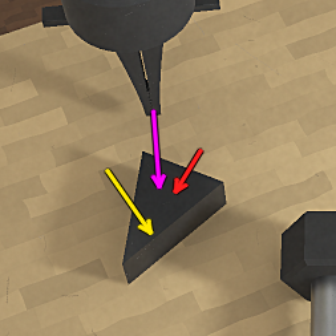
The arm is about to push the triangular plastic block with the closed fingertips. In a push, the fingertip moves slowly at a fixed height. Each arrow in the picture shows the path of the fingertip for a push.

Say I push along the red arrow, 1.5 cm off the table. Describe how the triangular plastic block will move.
It slides along with almost no turn.
